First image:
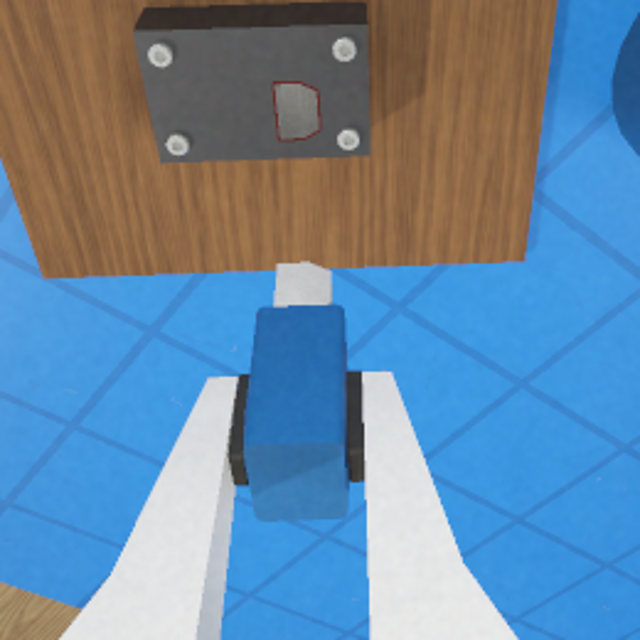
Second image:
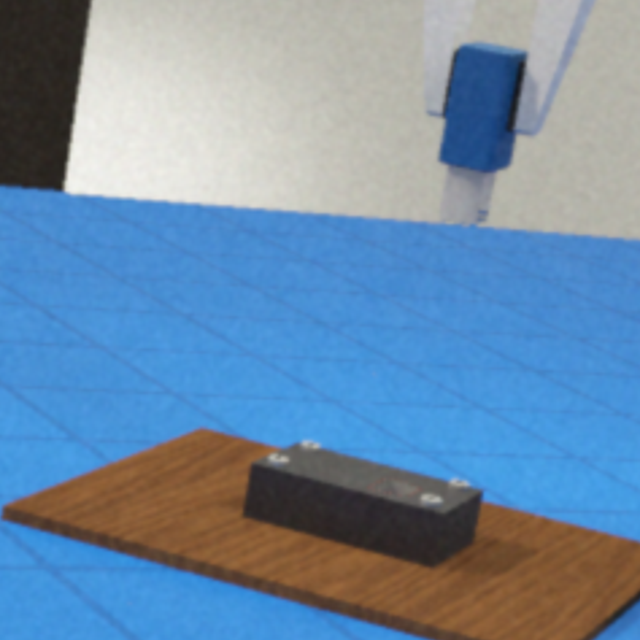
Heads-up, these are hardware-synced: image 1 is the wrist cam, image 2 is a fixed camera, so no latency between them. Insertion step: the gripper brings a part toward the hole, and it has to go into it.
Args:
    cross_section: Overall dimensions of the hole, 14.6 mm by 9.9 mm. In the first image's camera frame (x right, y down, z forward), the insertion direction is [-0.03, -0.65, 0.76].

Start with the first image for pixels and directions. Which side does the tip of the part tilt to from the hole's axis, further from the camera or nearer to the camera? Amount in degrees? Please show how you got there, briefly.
If it were straight, the part would be seen about 39° from end-on
It's seen about 40° from end-on
Its back end leans 40 - 39 = 1° further from the camera, so its tip points nearer to the camera
=> nearer, 1°
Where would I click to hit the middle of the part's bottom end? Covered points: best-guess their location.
[306, 292]
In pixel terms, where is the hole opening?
[297, 111]
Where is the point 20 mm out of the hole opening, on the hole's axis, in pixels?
[294, 152]
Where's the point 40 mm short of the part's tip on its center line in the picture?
[298, 468]
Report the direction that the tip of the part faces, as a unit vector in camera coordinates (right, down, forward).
[-0.03, -0.67, 0.75]
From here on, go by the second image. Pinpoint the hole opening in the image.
[395, 487]
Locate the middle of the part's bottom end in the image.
[463, 219]
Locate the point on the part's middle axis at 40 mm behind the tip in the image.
[493, 59]
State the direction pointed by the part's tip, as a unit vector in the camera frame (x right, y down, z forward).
[-0.15, 0.93, 0.35]
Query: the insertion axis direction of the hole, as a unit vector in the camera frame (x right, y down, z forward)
[-0.16, 0.93, 0.33]
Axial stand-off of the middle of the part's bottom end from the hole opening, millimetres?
71.5 mm
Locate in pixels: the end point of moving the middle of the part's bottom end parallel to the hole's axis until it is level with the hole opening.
[411, 491]
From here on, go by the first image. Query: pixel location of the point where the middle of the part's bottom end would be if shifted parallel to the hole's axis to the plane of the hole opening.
[314, 110]
